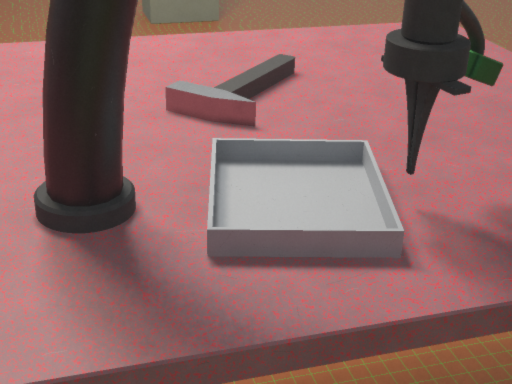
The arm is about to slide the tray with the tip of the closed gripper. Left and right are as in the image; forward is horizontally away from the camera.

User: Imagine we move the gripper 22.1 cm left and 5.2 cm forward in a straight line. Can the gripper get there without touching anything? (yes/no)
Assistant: yes
